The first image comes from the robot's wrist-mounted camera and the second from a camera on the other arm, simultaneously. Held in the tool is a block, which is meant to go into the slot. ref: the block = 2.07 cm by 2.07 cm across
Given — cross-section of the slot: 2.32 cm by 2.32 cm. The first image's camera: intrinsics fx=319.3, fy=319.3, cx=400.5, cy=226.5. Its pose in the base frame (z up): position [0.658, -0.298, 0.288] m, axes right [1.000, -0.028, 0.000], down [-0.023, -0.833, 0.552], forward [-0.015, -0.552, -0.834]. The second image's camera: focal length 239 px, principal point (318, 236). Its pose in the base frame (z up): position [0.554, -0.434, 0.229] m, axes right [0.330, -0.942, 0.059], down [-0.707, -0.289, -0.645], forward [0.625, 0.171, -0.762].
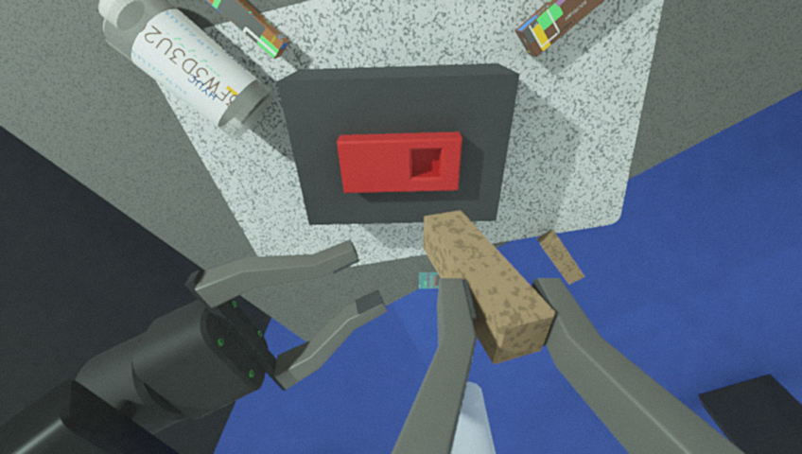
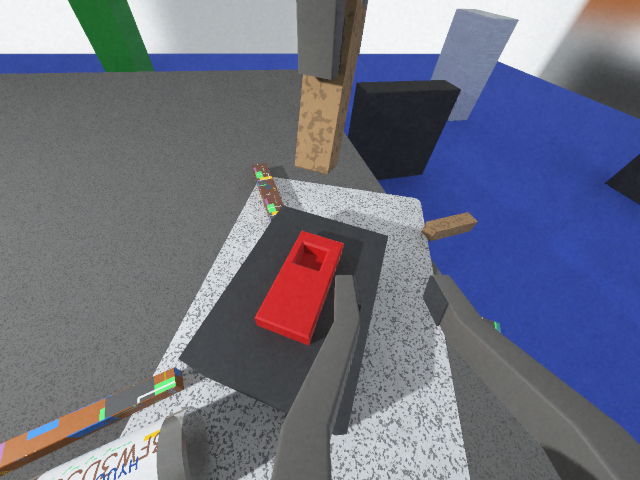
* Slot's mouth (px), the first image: (426, 164)
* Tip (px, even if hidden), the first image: (440, 228)
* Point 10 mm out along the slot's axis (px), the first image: (427, 169)
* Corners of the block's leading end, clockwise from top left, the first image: (425, 216), (458, 211), (455, 240), (424, 245)
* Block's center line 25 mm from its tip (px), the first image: (461, 255)
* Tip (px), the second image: (316, 166)
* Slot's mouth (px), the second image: (311, 255)
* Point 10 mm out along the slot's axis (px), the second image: (311, 249)
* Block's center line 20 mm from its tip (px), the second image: (321, 132)
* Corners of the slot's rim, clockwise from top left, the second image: (304, 242), (327, 250), (319, 270), (294, 261)
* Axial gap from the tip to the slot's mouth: 0.092 m
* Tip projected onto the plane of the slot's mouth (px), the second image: (311, 254)
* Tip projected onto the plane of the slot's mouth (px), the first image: (428, 163)

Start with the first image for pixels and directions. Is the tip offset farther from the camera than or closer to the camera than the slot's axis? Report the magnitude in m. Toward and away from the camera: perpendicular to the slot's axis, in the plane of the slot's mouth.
0.001 m closer

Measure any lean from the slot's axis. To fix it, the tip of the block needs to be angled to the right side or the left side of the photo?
It needs to be angled to the right side.

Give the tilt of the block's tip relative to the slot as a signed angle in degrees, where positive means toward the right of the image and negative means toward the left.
-17°

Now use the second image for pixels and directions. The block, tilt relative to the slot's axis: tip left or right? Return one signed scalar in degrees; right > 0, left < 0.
-5

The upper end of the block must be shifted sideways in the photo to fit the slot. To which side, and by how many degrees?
Left, 5°

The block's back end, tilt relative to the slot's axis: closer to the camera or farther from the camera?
Farther

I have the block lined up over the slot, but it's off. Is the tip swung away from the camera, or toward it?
Toward the camera.
